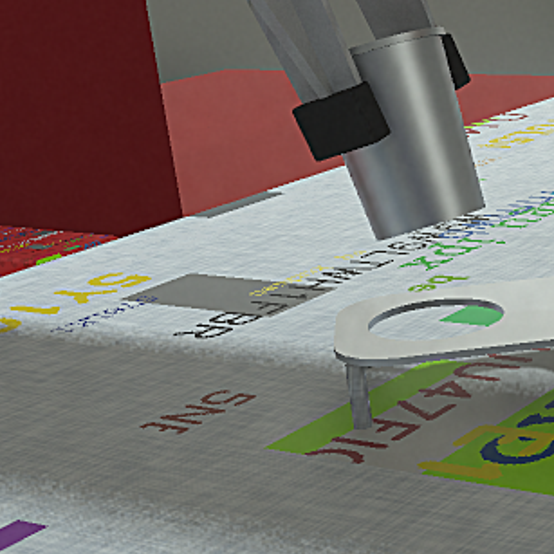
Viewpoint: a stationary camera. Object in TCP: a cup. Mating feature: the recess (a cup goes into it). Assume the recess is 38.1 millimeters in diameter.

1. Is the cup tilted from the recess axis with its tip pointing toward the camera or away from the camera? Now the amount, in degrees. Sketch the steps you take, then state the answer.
If it were straight, the cup would be seen about 77° from end-on
It's seen about 88° from end-on
Its top leans 88 - 77 = 11° away from the camera, so its tip points toward the camera
=> 11 deg toward
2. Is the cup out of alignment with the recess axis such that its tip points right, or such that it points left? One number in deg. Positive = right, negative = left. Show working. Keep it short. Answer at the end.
Tip at (431, 223)
30 mm back along its center line: (396, 118)
If it were straight, that would be at (418, 115)
The difference has a component of 22.8 px left
At about 3.77 px/mm, that's 22.8 / 3.77 = 6.0 mm
Its top leans asin(6.0 / 30) = 12° that way, so its tip points right
=> 12
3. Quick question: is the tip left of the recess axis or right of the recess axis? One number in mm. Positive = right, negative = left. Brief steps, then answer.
Tip at (431, 223), recess at (436, 318)
Gap along the axis ≈ 27.9 mm
Pushed straight in, it lands at (443, 320)
Its miss has a component of 6.4 px right
Scale that way ≈ 3.61 px/mm
Offset = 6.4 / 3.61 = 1.8 mm
=> 1.8
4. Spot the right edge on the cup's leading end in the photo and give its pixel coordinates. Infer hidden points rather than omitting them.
(485, 206)
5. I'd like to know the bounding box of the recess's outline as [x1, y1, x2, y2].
[368, 298, 503, 340]
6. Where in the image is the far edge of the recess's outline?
(434, 299)
